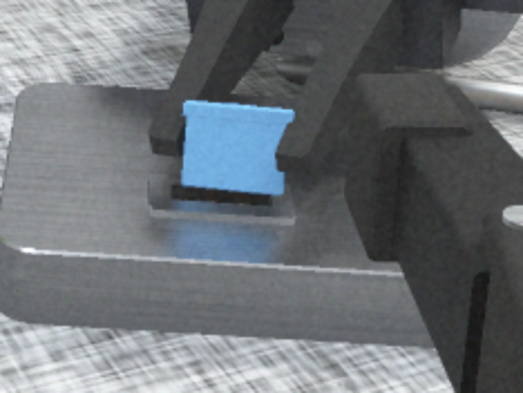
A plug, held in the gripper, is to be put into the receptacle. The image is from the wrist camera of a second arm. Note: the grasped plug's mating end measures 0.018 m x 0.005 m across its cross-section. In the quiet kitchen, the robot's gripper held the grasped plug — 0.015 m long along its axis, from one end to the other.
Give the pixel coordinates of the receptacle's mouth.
(221, 195)

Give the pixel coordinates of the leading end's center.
(232, 188)

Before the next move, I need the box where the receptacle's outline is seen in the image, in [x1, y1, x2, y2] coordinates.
[170, 184, 273, 206]

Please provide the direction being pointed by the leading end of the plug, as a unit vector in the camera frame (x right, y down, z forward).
[-0.07, 0.99, 0.15]

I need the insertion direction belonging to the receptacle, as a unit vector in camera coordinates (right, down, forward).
[-0.07, 0.87, 0.49]

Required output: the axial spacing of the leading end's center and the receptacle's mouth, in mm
1.5 mm

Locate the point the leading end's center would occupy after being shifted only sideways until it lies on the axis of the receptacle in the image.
(222, 188)

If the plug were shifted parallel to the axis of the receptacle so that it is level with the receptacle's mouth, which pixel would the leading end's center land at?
(232, 195)

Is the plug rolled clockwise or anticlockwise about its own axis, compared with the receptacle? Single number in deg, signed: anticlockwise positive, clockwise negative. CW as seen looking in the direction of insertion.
-12

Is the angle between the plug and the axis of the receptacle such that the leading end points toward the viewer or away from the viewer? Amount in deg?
toward, 20 degrees

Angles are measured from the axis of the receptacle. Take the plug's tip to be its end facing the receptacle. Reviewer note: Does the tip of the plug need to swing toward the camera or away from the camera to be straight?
The tip needs to swing 20° away from the camera.

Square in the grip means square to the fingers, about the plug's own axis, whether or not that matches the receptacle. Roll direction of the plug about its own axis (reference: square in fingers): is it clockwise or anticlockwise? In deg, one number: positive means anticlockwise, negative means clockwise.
14
